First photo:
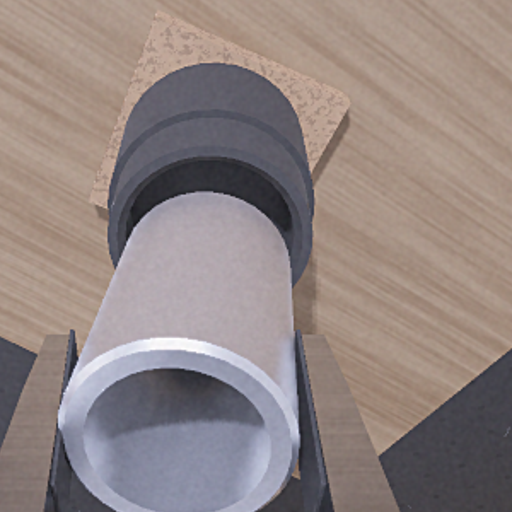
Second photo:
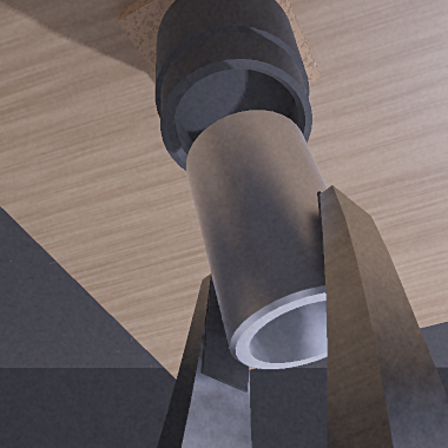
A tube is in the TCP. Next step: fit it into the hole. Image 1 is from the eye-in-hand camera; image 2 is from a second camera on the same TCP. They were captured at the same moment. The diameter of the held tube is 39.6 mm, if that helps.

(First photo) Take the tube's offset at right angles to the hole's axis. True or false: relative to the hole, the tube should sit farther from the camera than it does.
True
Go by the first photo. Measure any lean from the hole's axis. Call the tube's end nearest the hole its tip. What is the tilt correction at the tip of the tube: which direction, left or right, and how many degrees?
Left, 3°
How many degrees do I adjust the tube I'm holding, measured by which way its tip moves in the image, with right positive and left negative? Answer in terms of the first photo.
-3°
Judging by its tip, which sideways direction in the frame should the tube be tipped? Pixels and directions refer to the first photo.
Left
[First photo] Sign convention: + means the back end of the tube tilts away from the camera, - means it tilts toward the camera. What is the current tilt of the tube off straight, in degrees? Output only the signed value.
-8
